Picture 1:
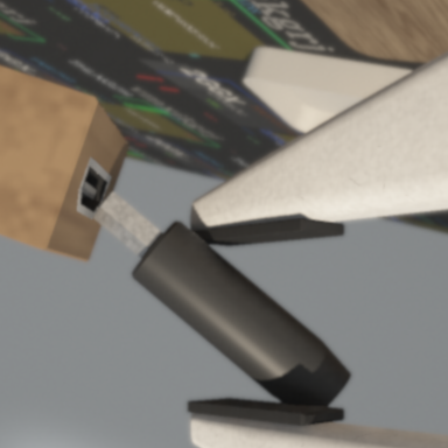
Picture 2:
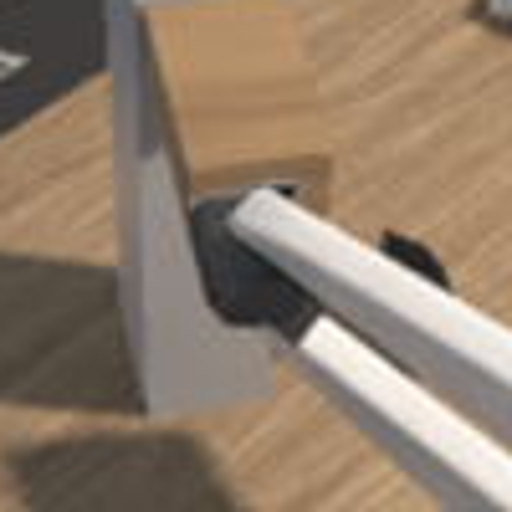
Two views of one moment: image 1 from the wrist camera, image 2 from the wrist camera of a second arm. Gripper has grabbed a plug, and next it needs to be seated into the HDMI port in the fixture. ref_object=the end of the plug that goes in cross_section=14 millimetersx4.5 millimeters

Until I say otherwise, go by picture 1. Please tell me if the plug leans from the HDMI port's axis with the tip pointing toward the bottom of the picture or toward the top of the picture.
Up

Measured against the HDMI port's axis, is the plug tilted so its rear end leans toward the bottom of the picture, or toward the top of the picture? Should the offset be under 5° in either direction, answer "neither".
Down

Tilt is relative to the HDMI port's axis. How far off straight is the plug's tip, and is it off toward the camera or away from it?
2.2°, toward the camera

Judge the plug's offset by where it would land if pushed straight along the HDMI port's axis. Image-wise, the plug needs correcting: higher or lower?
Higher

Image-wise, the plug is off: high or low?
Low

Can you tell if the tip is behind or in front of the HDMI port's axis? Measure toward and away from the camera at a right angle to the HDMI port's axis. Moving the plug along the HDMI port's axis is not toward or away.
Behind

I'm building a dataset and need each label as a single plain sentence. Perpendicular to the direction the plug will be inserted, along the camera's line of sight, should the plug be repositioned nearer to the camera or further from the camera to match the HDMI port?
It should be repositioned nearer to the camera.

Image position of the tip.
(106, 208)

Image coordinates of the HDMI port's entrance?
(93, 191)

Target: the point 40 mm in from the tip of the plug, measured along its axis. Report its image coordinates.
(324, 391)

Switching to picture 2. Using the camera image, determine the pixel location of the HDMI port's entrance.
(261, 193)

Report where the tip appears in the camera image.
(226, 198)

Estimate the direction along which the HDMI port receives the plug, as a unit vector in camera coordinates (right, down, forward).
[-0.24, -0.81, 0.53]

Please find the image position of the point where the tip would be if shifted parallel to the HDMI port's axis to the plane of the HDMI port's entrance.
(225, 194)

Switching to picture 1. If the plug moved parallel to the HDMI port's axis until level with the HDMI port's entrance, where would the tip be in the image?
(99, 205)

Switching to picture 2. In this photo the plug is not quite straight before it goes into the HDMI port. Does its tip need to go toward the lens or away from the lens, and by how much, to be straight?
Toward the lens, 20.6°

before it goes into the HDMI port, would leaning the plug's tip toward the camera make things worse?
no
